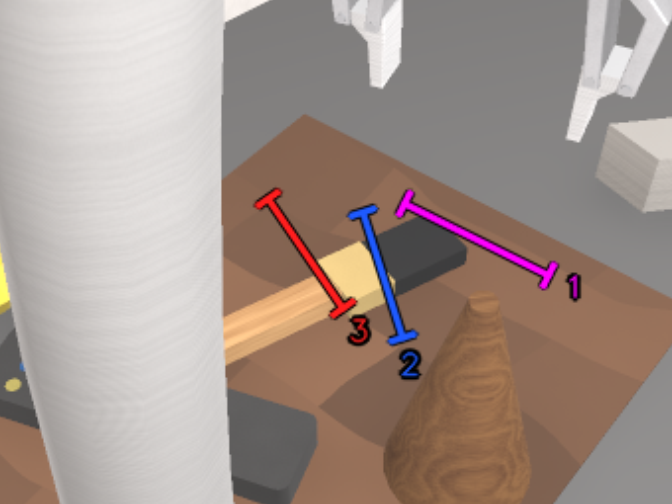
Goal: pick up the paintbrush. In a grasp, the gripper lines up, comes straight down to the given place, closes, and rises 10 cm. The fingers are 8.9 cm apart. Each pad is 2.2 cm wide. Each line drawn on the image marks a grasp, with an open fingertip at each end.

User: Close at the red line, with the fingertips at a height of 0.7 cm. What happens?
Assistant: A finger hits the paintbrush on the way in.
